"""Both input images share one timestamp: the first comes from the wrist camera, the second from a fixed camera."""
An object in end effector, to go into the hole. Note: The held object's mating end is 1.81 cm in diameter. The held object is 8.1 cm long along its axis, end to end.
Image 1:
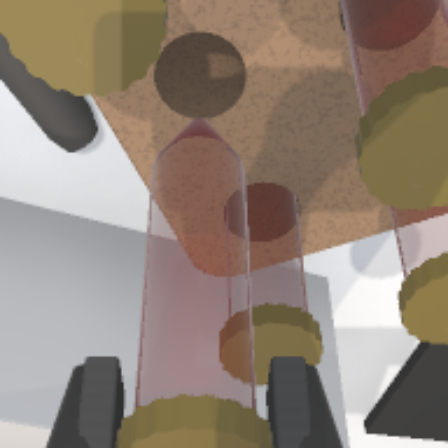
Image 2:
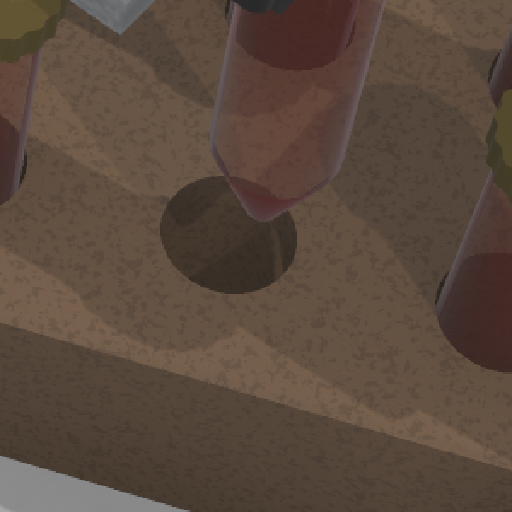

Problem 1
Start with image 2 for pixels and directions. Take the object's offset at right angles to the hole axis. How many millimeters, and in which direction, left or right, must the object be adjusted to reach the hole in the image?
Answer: 3 mm, left
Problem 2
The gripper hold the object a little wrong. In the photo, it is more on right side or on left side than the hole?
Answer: Right side
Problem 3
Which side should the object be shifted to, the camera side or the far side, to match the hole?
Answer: The far side, 2 mm.
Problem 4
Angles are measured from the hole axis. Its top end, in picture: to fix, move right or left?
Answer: right
